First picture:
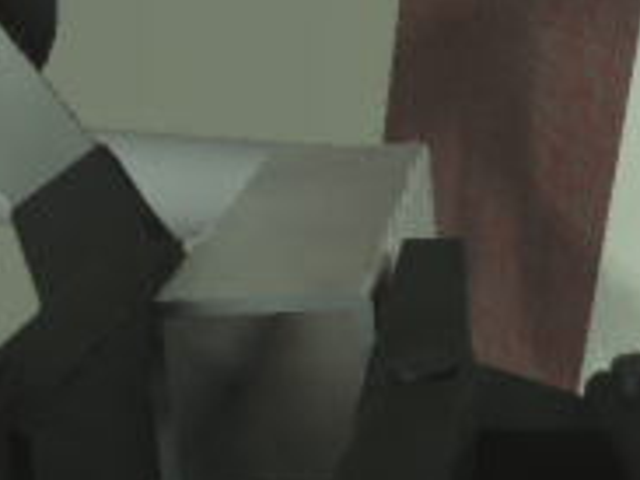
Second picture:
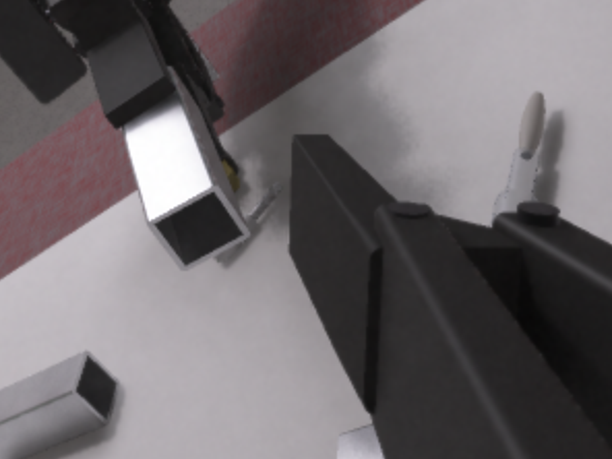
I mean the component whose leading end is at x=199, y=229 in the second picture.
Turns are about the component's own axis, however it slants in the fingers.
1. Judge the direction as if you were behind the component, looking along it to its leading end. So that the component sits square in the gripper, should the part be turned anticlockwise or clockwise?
Clockwise
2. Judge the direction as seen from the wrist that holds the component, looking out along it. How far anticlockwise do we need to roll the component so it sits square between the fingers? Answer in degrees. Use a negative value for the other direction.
-4
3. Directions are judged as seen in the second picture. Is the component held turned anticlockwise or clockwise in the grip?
Clockwise
